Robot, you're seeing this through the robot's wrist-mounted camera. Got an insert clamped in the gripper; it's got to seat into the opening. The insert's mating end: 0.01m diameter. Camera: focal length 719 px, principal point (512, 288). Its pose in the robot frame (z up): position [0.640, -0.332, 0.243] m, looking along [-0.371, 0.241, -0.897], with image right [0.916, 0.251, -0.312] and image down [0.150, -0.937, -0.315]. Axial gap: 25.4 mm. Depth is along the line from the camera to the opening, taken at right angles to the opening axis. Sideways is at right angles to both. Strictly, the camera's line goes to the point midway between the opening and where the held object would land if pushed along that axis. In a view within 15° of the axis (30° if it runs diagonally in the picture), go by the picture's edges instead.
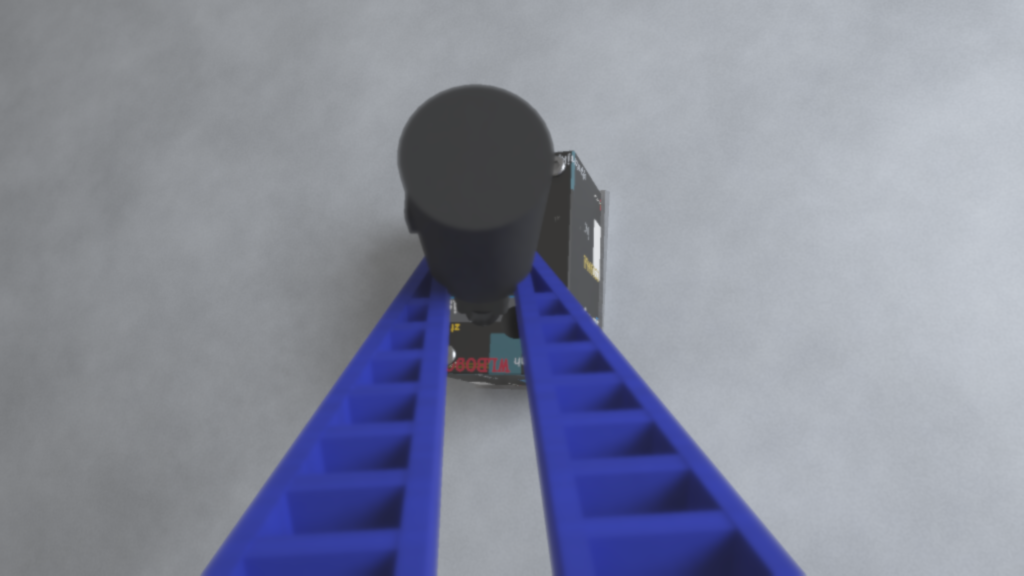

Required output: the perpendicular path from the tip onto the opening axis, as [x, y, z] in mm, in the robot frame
[1.2, 0.7, 0.0]
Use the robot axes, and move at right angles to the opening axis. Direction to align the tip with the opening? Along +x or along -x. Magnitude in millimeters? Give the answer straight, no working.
+x, 1.2 mm
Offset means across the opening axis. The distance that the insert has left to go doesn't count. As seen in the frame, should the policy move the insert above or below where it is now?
Above
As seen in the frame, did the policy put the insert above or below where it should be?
Below
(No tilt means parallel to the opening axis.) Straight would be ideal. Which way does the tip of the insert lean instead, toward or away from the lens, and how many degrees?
Away from the lens, 17°
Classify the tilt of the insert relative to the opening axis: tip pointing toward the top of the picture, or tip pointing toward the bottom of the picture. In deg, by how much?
Down, 11°
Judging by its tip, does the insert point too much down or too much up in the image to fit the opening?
down
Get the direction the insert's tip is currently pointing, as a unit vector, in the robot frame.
[-0.35, 0.00, -0.94]
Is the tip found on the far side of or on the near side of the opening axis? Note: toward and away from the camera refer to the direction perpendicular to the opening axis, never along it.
Far side
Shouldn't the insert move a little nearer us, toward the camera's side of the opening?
Yes
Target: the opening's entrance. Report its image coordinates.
(516, 322)
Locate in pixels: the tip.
(482, 308)
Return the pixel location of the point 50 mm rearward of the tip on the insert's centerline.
(480, 256)
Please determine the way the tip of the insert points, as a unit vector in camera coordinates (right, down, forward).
[-0.03, 0.24, 0.97]
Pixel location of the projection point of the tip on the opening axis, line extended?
(487, 306)
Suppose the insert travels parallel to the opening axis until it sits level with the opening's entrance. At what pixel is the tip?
(512, 323)
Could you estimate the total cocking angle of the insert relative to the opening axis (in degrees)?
20°
